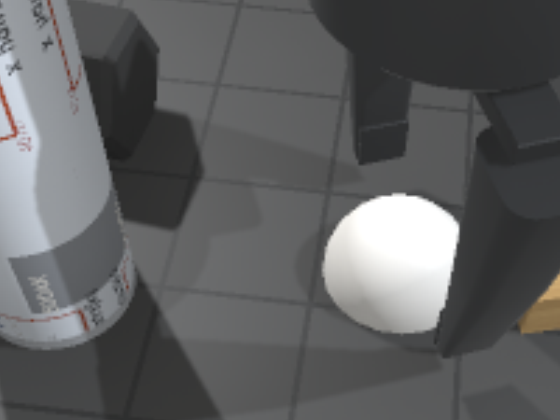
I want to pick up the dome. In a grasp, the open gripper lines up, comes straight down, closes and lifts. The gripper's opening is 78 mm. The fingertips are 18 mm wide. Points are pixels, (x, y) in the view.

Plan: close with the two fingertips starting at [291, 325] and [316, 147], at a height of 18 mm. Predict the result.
The fingers miss it, and close on air.
